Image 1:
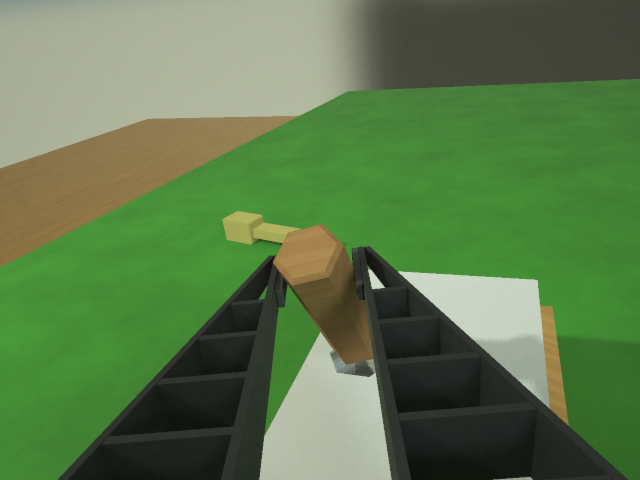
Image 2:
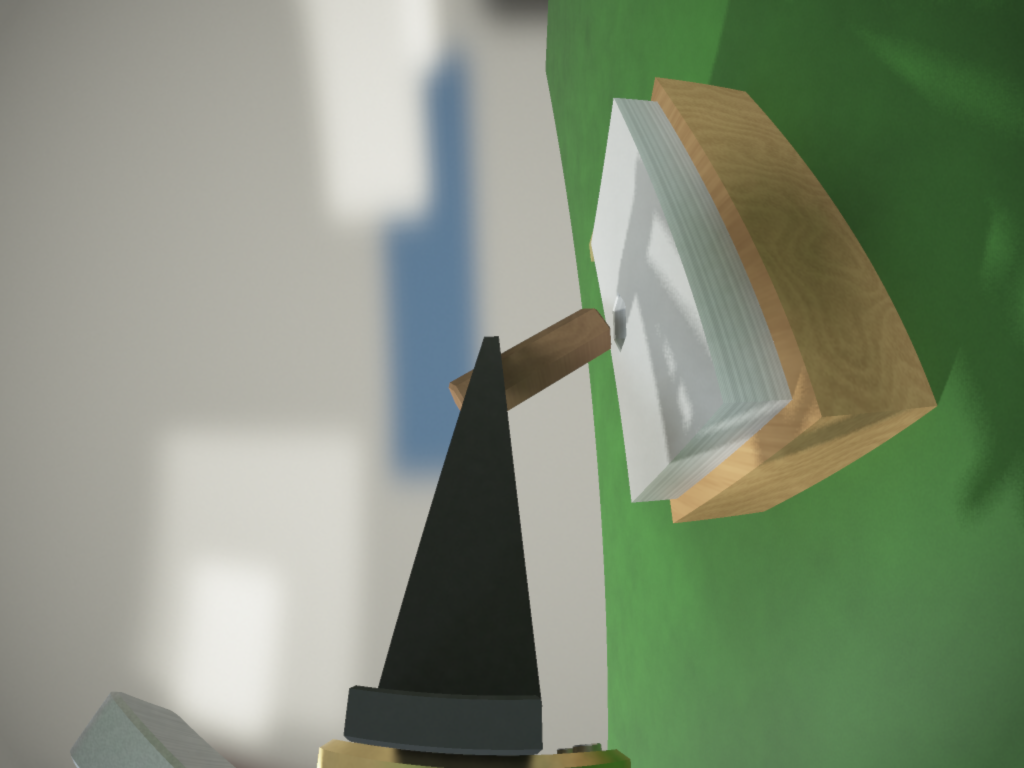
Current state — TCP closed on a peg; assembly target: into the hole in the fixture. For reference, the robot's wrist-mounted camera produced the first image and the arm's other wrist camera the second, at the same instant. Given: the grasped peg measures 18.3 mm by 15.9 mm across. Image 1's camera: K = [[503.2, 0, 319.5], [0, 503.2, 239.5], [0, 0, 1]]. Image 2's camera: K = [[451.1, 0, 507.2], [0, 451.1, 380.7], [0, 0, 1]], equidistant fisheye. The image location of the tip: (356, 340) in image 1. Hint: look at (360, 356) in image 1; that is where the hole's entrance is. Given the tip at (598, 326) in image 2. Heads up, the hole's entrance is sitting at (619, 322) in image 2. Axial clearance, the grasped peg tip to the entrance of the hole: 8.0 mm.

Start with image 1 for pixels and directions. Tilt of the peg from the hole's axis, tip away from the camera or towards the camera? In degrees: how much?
30° away
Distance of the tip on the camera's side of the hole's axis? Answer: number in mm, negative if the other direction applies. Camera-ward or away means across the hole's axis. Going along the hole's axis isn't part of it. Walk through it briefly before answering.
Image 1: tip at (356, 340), hole at (360, 356)
Image 2: tip at (598, 326), hole at (619, 322)
Let g be the gap along the axis, d the offset away from image 1's camera, and s the offset to the right in image 1
s ≈ -0.7 mm
In image 1 it looks 5.1 mm out along the axis: 0.79 g + 0.62 d = 5.1
In image 2 it looks 1.6 mm across the axis (down is positive): -0.58 d - 0.81 s = 1.6
Solving: g = 7.9 mm, d = -1.8 mm
So: +1.8
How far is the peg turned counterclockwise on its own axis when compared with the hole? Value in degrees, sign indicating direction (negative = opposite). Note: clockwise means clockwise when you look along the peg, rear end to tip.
+19
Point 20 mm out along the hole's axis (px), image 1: (355, 307)
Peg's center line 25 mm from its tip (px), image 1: (338, 308)
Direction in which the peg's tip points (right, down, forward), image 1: [0.27, 0.54, 0.80]
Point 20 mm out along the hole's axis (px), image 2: (565, 322)
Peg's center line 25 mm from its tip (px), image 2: (542, 359)
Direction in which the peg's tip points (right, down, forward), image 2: [0.84, -0.49, 0.24]
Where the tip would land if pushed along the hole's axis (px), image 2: (620, 326)
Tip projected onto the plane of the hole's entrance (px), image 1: (358, 359)
